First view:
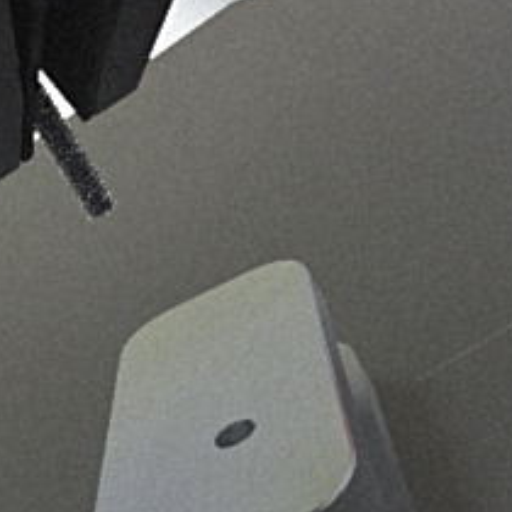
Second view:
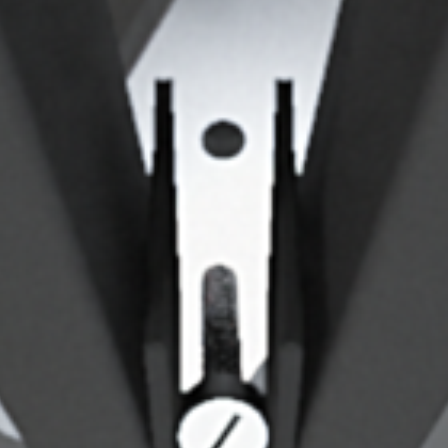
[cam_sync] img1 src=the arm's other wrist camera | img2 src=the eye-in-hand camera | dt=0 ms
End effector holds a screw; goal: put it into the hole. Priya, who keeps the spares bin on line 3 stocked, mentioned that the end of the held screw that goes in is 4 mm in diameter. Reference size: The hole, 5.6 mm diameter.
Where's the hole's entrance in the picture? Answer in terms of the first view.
[234, 433]
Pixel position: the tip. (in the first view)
[102, 211]
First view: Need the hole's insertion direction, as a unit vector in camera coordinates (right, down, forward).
[0.52, 0.83, 0.19]
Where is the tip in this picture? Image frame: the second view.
[219, 279]
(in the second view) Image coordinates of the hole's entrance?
[223, 140]
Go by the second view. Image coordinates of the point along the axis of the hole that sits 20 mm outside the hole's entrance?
[223, 216]
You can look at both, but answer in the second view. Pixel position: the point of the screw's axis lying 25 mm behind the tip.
[222, 419]
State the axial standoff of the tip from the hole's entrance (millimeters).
32.3 mm
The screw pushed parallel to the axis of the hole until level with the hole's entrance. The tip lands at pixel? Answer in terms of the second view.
[219, 145]
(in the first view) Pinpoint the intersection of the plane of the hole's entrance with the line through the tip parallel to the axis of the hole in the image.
[234, 430]
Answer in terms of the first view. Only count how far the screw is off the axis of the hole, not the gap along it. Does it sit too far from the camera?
Yes.
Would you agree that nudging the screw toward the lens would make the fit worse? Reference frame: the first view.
No
